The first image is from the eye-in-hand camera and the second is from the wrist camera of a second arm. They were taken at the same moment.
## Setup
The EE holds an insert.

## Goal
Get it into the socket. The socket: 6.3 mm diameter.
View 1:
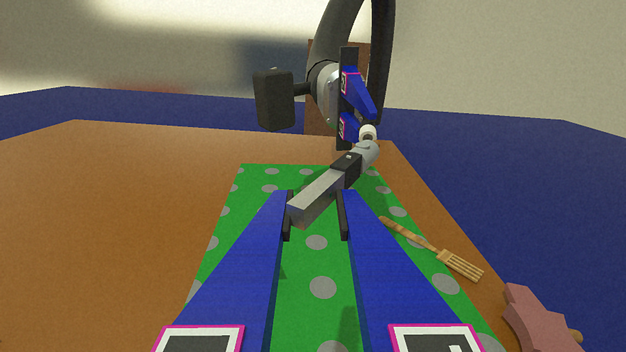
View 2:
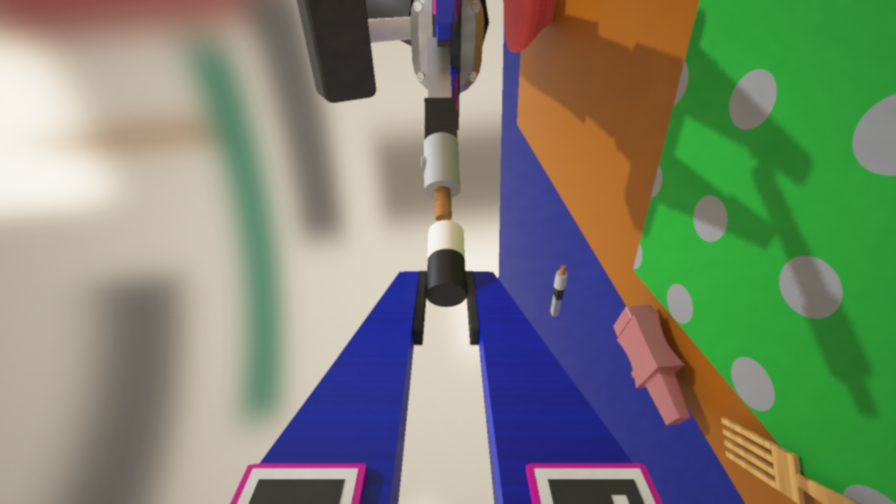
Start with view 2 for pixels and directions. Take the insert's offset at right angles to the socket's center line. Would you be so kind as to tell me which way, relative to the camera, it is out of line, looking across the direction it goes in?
Away from the camera
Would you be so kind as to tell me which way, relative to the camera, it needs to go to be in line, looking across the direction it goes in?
Toward the camera
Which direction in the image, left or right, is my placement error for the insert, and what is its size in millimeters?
Left, 1.0 mm
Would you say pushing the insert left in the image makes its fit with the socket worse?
Yes
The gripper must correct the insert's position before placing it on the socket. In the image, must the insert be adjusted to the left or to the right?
To the right
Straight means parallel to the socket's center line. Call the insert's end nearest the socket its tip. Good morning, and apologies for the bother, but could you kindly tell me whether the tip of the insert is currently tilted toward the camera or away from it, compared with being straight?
Away
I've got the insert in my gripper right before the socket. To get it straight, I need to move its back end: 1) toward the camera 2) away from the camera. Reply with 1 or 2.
2
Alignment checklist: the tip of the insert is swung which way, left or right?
right
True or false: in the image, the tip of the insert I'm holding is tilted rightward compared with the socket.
True
